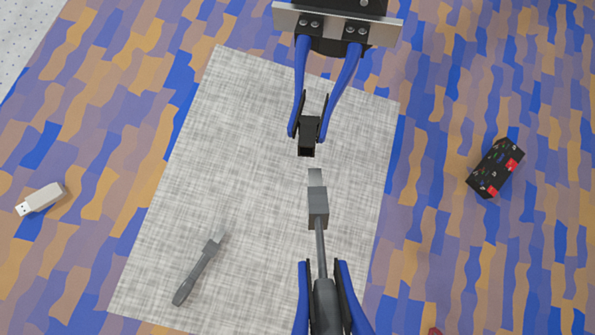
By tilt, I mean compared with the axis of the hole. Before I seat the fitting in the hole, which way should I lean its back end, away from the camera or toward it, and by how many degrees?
Away from the camera, by 6.6 degrees.
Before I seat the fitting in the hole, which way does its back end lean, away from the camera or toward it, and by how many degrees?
Toward the camera, by 6.6 degrees.
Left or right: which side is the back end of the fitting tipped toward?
Right
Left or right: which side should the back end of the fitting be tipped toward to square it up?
Left
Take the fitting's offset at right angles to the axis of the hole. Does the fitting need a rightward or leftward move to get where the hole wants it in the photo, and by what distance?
Leftward, 5 mm
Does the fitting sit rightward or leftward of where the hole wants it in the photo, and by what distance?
Rightward, 5 mm
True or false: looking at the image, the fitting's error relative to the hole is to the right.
True
